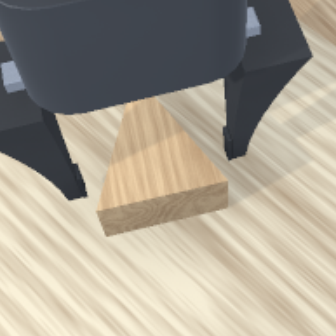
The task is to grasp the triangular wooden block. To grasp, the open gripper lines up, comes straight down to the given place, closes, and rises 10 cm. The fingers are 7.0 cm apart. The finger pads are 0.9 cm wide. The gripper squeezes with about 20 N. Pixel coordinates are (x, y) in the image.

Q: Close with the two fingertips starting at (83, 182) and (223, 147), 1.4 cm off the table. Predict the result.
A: It's held firmly, and lifts cleanly.
